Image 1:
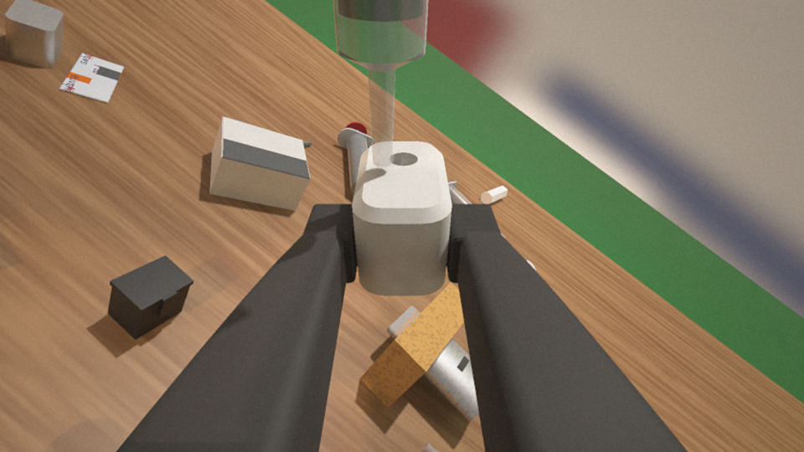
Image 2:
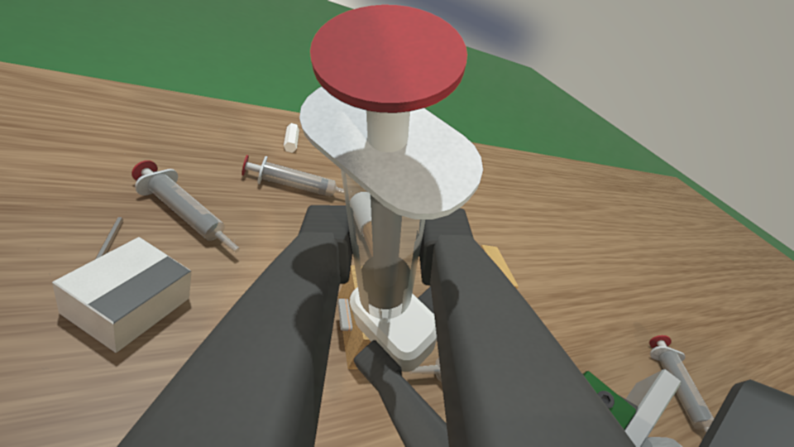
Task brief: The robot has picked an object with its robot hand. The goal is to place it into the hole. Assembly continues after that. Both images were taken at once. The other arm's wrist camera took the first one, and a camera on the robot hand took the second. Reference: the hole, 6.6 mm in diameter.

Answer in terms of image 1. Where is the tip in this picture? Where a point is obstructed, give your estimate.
(382, 162)
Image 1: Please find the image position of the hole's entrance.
(403, 159)
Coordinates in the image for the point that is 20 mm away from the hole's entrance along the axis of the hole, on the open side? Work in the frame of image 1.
(403, 67)
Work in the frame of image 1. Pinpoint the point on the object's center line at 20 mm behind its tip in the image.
(381, 66)
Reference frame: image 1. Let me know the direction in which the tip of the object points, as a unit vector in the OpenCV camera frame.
[-0.02, 0.78, 0.63]
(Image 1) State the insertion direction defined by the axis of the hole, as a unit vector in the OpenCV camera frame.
[0.00, 0.80, 0.60]
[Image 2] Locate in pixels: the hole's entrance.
(384, 300)
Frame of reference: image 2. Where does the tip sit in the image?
(385, 317)
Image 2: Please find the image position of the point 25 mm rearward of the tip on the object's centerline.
(385, 290)
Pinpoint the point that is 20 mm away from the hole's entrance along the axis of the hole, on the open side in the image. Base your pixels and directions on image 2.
(382, 277)
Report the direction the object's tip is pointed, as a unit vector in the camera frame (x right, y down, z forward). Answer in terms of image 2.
[-0.03, 0.52, 0.85]
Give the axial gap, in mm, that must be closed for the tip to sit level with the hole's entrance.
2.0 mm
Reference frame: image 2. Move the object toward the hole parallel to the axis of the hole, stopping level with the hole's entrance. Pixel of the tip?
(385, 319)
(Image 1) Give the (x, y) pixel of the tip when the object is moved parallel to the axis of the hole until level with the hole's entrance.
(382, 170)
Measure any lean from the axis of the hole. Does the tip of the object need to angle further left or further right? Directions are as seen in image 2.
Further right
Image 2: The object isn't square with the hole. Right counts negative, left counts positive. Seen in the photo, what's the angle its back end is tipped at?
-2°
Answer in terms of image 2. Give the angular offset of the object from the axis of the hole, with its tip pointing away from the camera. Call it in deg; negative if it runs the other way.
1
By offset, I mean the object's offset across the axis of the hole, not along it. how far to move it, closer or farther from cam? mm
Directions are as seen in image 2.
farther, 7.0 mm
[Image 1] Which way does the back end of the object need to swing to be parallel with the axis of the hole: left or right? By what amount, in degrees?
1° left
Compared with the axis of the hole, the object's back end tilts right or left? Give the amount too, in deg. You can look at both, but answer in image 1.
1° right
